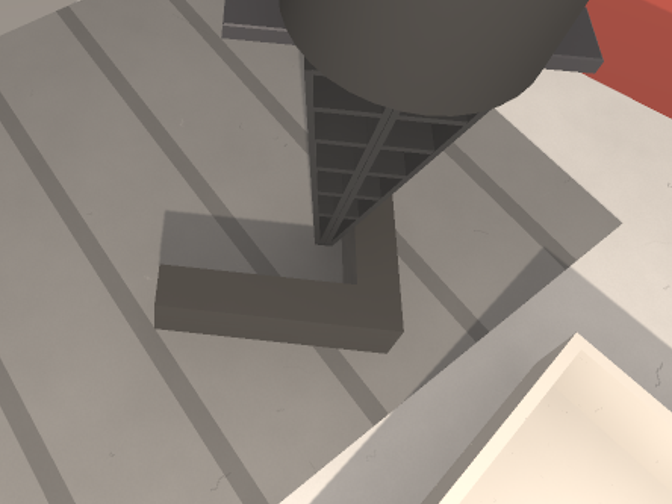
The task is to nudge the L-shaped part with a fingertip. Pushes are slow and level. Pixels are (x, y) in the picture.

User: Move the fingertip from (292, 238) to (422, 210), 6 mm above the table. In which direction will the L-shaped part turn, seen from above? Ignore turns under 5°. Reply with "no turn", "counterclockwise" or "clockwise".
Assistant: clockwise
